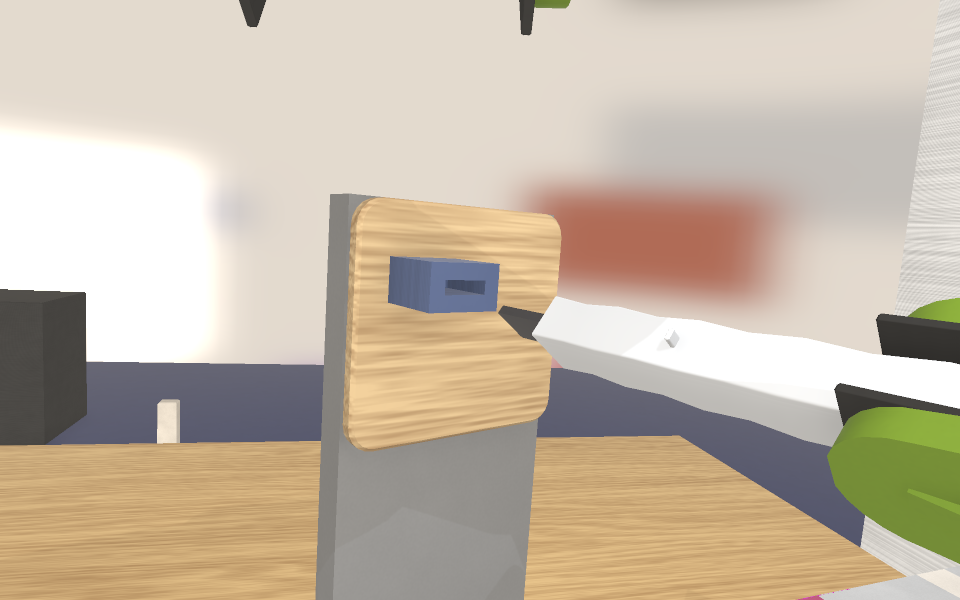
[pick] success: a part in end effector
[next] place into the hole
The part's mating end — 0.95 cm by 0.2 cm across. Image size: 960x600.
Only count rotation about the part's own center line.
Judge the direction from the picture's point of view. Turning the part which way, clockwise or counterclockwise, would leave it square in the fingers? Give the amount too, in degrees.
clockwise, 13°
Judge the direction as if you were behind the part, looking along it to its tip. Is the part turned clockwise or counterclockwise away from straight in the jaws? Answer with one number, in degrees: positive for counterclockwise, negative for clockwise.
13
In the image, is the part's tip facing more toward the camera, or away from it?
away
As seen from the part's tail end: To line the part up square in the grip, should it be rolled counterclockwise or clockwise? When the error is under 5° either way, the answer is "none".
clockwise
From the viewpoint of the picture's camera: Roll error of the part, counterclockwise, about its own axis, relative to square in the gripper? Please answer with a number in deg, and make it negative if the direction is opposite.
13
